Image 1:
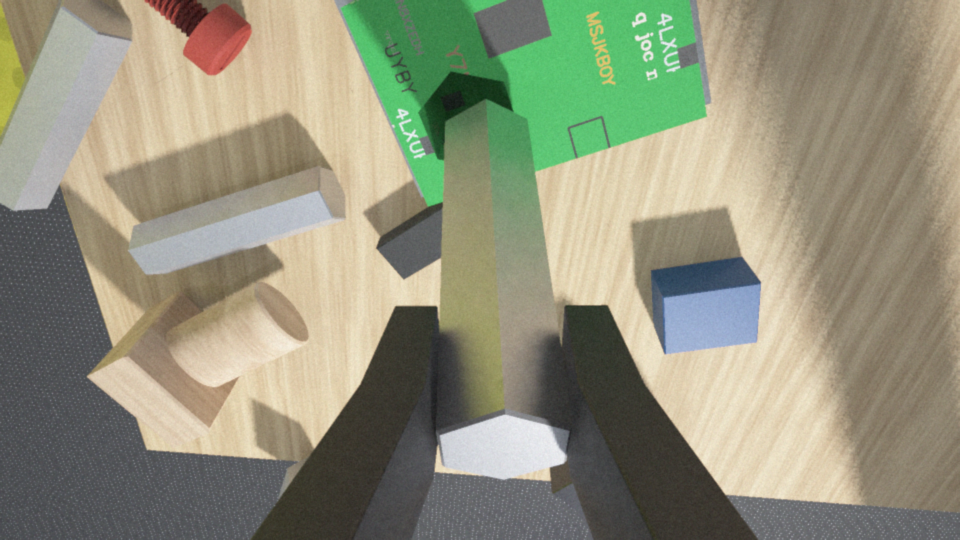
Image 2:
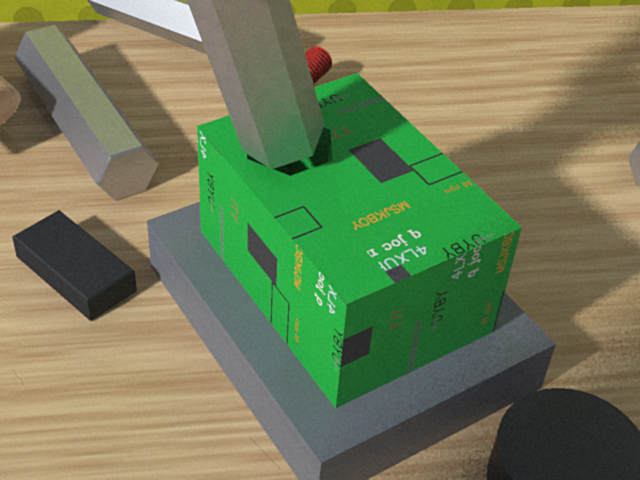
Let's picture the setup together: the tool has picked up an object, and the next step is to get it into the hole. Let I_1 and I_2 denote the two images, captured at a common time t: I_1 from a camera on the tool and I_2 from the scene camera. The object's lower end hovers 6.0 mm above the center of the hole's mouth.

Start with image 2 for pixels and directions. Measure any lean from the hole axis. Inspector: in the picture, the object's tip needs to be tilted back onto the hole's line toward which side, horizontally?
Left

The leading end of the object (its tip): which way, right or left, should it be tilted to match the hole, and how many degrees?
Left, 15°

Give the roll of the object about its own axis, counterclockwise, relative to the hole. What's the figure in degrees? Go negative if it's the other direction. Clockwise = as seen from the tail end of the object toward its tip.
-18

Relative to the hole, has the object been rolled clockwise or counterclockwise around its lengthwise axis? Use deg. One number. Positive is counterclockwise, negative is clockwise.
-18

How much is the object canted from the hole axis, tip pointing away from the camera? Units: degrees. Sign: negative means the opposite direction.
+6

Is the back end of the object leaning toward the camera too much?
Yes

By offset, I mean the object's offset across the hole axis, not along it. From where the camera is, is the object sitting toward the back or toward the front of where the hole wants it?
front

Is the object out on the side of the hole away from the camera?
No
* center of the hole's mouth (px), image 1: (469, 121)
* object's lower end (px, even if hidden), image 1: (486, 139)
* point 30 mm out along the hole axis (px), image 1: (463, 161)
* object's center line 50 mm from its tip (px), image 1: (494, 281)
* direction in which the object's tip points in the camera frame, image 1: [-0.02, -0.73, 0.68]
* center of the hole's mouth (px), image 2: (289, 144)
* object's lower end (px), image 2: (284, 138)
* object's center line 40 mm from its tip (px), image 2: (248, 28)
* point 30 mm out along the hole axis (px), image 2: (293, 56)
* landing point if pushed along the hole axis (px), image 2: (283, 155)
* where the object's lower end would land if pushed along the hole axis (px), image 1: (487, 131)
